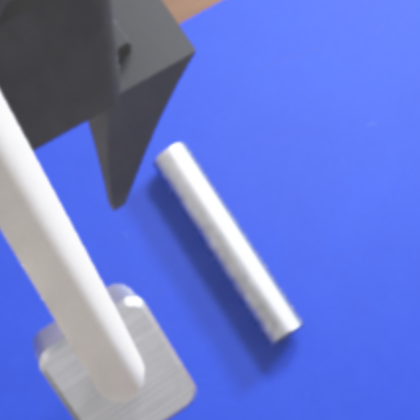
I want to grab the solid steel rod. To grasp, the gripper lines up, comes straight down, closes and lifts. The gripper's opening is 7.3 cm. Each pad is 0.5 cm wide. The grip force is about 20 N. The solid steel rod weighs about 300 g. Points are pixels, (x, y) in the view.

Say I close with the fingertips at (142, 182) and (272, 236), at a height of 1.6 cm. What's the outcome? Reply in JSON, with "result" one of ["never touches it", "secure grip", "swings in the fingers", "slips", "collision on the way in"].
{"result": "slips"}
